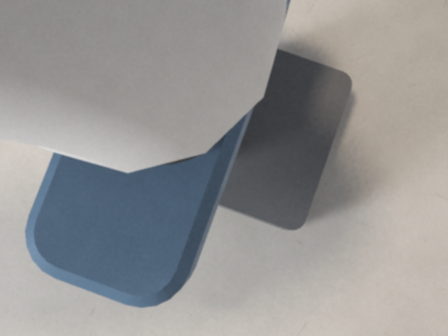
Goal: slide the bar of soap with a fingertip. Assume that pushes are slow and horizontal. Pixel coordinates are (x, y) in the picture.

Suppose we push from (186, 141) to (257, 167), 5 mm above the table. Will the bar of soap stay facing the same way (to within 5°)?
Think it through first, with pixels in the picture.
In the picture, it goes mostly right.
The center of mass is at (275, 139).
The push's line passes below the center of mass.
Pushing right, below the center of mass, turns it counterclockwise.
Answer: No.
